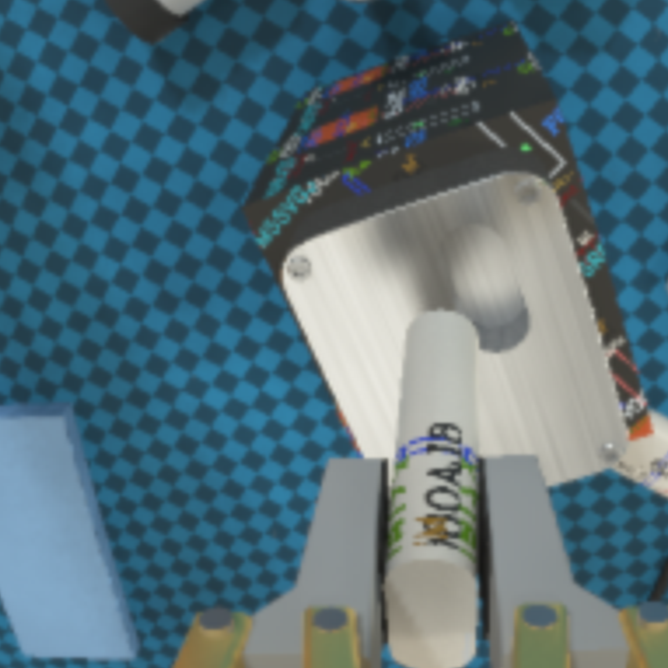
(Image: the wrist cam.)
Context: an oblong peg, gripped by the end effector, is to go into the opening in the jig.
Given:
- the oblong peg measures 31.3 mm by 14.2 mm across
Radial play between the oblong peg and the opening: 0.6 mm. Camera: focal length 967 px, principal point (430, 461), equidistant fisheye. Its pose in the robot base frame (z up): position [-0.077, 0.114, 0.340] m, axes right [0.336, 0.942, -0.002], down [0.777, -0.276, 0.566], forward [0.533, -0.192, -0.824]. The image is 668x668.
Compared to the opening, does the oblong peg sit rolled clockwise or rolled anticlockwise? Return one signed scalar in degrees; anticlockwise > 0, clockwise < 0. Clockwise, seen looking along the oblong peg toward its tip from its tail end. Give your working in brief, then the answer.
Across its tip, its midline runs from (406, 372) to (477, 373)
Matched to the opening, that would run from (408, 381) to (476, 364)
So it's rolled about 19° clockwise
Final answer: -19
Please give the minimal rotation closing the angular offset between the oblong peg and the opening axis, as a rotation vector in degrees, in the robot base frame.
[-6, -10, 0]
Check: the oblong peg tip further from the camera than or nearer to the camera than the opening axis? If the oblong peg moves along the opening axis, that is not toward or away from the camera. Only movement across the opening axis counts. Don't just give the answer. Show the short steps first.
Tip at (442, 373), opening at (484, 290)
Gap along the axis ≈ 28.4 mm
Pushed straight in, it lands at (440, 311)
Its miss has a component of 18.0 px further from the camera
Scale that way ≈ 4.05 px/mm
Offset = 18.0 / 4.05 = 4.4 mm
Final answer: Further
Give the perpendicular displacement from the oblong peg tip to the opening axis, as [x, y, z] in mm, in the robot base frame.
[-1.6, 10.8, 0.0]
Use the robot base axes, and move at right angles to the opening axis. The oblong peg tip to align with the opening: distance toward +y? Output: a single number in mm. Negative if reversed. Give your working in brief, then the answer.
Move to the right ≈ 10.0 mm, along [0.26, 0.96, 0.00]
Move further from the camera ≈ -4.4 mm, along [0.96, -0.26, 0.00]
y: 10.0 × 0.96 + -4.4 × -0.26 = 10.7 mm
Final answer: 10.7
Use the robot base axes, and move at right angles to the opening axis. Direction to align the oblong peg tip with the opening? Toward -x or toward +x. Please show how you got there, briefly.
Move to the right ≈ 10.0 mm, along [0.26, 0.96, 0.00]
Move further from the camera ≈ -4.4 mm, along [0.96, -0.26, 0.00]
x: 10.0 × 0.26 + -4.4 × 0.96 = -1.6 mm
Final answer: -x
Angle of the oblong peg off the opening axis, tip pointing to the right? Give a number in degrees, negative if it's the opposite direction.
3
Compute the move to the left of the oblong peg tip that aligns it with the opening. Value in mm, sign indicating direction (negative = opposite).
-10.0
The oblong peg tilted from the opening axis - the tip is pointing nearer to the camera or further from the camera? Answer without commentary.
Nearer
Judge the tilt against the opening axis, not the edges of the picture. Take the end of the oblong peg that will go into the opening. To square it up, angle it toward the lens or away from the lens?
Away from the lens
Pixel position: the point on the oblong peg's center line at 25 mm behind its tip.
(438, 464)
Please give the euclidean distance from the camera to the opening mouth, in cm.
21.5 cm
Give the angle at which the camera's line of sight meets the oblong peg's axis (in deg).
41°
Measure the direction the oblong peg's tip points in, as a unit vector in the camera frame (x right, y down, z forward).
[0.04, -0.72, 0.69]
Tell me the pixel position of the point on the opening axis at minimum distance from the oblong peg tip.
(491, 350)
